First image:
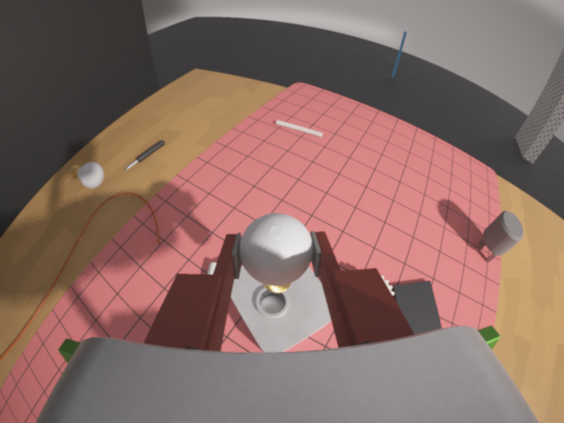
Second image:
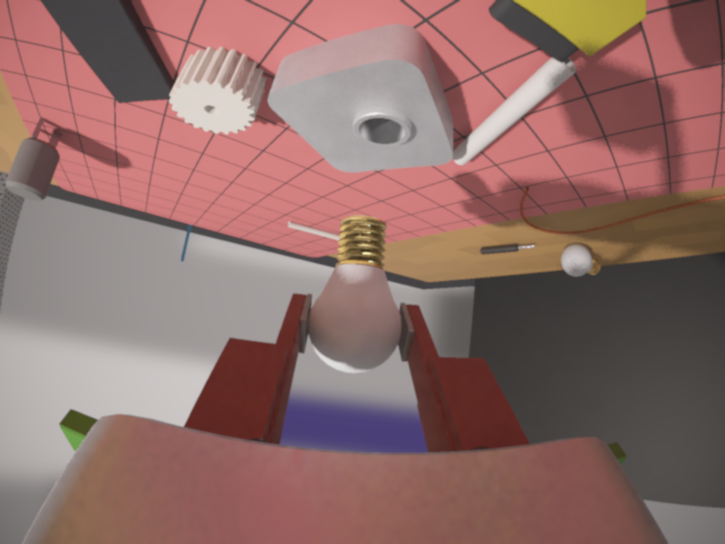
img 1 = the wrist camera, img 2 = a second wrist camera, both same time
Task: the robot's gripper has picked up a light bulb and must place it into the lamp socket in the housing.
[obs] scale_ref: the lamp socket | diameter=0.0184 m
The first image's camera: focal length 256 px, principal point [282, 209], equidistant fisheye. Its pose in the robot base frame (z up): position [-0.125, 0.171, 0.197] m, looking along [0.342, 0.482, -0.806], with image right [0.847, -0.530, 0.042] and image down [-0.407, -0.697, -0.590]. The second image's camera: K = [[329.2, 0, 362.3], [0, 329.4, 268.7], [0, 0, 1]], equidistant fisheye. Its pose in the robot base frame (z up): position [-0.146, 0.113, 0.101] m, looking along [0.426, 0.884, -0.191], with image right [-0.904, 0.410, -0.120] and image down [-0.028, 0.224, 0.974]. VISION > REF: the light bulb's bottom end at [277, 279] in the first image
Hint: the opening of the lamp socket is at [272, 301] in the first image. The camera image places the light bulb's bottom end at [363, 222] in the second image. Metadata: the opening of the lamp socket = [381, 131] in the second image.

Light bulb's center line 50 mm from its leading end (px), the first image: [275, 233]
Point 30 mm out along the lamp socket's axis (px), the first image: [272, 287]
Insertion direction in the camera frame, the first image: [-0.04, 0.59, 0.81]
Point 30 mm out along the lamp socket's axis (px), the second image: [373, 199]
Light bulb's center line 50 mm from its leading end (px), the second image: [351, 366]
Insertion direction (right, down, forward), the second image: [0.12, -0.97, 0.19]
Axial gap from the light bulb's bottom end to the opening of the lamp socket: 39 mm
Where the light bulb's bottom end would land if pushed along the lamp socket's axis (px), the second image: [375, 133]
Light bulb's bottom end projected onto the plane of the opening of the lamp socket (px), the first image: [275, 298]
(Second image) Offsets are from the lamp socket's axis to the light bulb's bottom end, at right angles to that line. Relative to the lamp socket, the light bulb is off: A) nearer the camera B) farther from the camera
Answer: B
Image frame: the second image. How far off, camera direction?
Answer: 2 mm too far from the camera.
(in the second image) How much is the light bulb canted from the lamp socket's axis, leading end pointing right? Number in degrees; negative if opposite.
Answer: -2
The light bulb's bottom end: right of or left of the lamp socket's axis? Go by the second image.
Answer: Left
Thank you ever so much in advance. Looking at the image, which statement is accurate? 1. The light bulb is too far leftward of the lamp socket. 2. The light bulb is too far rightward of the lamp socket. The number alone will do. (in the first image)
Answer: 2
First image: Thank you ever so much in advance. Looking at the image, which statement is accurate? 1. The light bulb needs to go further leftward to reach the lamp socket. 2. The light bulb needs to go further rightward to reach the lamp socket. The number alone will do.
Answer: 1
